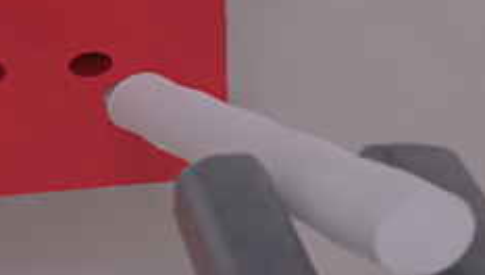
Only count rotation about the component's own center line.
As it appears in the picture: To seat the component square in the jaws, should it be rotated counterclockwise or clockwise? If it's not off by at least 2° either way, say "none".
clockwise

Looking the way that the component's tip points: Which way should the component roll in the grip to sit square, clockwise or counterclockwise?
clockwise

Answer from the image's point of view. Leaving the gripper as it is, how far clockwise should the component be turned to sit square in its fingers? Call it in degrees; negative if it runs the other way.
18.6

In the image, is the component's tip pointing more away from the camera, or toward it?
away
